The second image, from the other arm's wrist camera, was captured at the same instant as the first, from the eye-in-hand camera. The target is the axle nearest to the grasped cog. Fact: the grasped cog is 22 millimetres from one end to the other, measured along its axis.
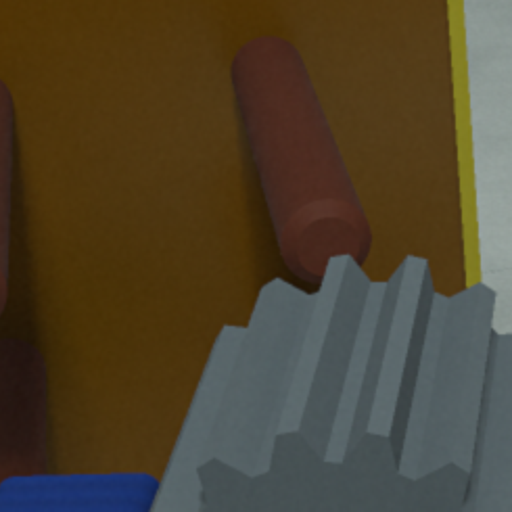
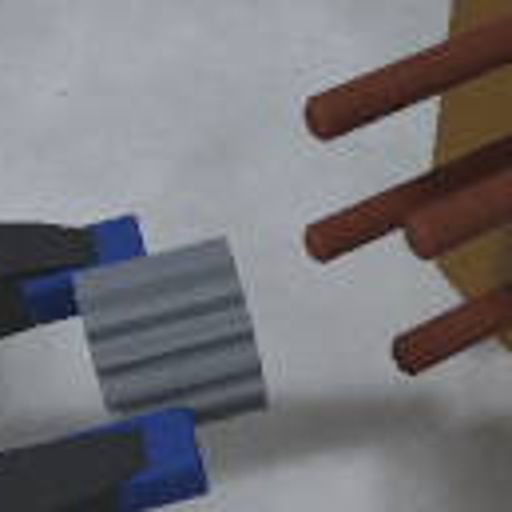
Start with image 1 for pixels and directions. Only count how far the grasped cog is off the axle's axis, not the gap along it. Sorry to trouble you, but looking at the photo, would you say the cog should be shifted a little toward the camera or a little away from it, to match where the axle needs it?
toward
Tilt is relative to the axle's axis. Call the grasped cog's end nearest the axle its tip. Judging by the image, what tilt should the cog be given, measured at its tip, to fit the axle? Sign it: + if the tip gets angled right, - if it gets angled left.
-16.4°
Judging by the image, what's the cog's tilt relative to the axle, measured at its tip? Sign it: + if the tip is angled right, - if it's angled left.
16.4°
